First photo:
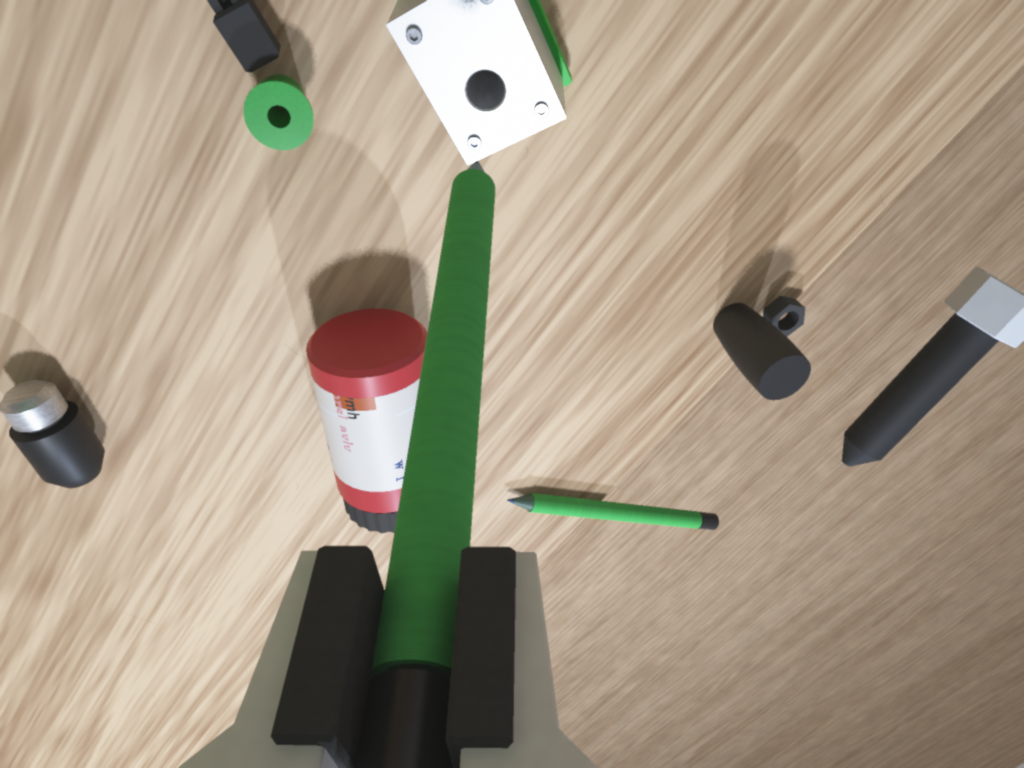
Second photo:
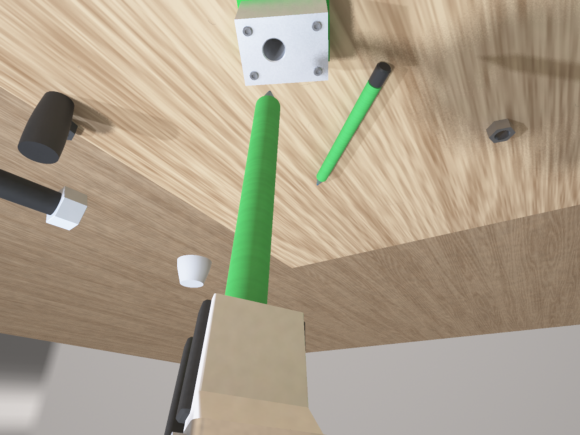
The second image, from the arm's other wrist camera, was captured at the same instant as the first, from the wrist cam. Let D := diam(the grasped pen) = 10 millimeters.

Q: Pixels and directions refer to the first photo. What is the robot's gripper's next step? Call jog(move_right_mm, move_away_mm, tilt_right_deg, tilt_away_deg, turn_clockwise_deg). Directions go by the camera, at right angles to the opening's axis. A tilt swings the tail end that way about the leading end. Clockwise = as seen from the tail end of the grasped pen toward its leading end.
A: jog(0.1, 0.3, 0, 0, 0)
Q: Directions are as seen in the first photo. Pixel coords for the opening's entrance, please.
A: (485, 90)
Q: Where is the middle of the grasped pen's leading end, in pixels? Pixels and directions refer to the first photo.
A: (476, 162)
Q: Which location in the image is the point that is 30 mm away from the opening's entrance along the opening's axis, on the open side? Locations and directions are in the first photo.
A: (480, 137)
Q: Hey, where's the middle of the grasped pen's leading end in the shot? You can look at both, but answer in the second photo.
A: (269, 91)
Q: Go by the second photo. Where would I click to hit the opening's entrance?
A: (274, 50)
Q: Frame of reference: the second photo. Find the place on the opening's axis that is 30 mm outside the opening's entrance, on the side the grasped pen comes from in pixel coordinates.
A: (270, 76)
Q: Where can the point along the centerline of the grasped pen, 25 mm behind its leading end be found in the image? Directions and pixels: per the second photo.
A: (266, 123)
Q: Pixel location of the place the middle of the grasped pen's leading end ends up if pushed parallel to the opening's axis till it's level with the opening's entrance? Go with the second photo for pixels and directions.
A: (274, 50)
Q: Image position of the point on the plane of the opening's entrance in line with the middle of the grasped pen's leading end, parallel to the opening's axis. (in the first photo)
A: (485, 90)
